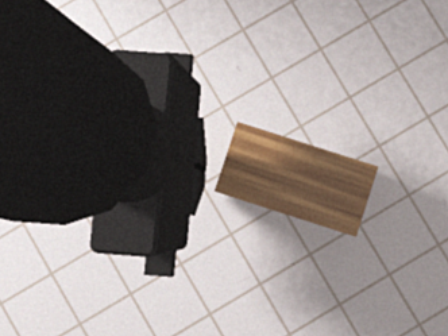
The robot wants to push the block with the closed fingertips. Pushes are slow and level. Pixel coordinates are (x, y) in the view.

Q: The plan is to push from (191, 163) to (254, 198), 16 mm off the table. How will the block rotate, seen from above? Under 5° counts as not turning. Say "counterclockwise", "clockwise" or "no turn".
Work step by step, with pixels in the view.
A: In the view, it goes mostly right.
The center of mass is at (298, 180).
The push's line passes below the center of mass.
Pushing right, below the center of mass, turns it counterclockwise.
Answer: counterclockwise
